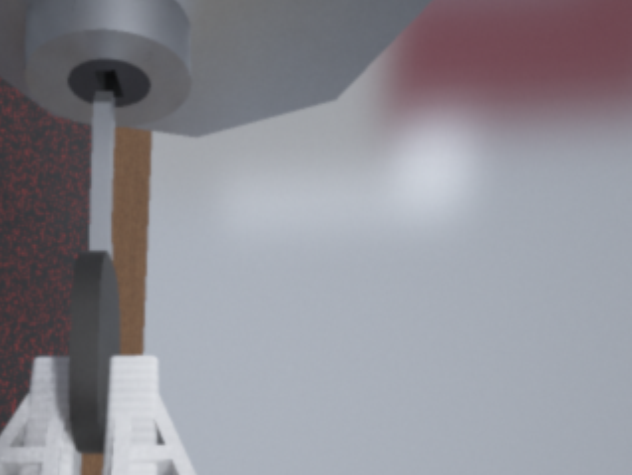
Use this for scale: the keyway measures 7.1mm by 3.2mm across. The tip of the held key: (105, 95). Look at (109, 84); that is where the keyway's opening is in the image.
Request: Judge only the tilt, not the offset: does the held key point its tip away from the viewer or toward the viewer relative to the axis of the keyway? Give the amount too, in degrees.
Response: 0°
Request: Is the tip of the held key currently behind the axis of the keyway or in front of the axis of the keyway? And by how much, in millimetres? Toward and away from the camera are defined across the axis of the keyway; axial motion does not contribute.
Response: Behind, 0.4 mm
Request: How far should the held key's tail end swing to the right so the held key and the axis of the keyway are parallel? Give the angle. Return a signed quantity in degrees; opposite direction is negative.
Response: 1
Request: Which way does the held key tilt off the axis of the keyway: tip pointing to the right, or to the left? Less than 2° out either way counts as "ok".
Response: ok
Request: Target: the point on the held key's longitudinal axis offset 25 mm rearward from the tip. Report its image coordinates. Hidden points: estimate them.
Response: (100, 255)
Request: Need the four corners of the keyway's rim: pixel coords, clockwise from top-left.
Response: (93, 70), (115, 69), (124, 97), (104, 98)
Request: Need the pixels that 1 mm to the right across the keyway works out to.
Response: 6.7
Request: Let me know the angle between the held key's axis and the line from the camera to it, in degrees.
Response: 59°
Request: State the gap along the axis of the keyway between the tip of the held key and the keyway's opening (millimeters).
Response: 1.6 mm
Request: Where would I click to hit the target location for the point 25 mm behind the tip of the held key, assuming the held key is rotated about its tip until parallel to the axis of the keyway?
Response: (105, 255)
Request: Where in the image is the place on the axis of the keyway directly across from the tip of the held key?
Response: (109, 94)
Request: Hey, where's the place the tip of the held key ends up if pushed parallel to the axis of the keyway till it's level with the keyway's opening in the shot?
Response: (105, 85)
